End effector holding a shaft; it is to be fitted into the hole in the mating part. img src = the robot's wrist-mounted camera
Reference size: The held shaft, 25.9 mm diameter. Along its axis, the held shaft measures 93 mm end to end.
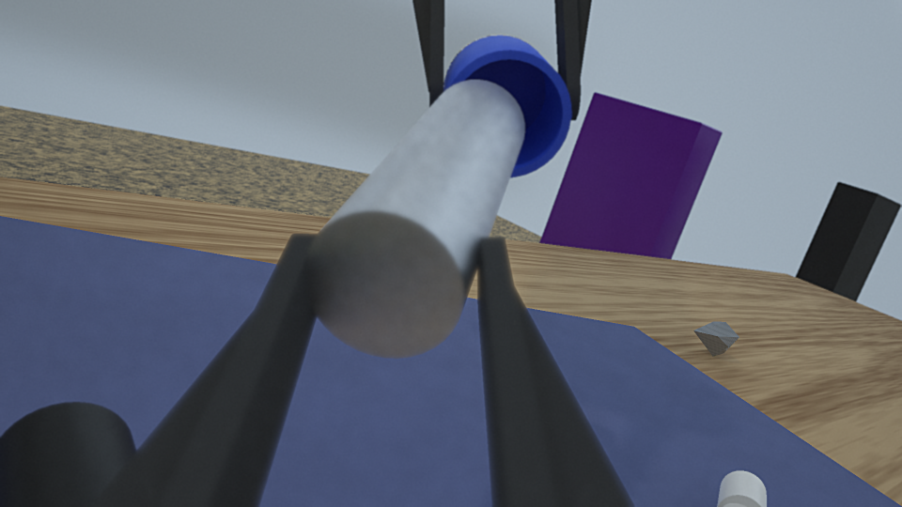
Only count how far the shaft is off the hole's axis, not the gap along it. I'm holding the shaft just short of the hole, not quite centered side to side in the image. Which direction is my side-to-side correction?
Rightward.
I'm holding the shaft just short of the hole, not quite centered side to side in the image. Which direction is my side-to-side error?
Leftward.
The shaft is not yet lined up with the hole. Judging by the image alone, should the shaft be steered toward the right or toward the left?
Toward the right
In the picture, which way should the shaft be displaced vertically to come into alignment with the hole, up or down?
Up
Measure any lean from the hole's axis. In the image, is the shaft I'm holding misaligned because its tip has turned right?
Yes
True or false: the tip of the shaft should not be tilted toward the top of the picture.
True
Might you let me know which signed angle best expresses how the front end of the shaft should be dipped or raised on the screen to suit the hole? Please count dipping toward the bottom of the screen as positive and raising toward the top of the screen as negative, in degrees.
+3°
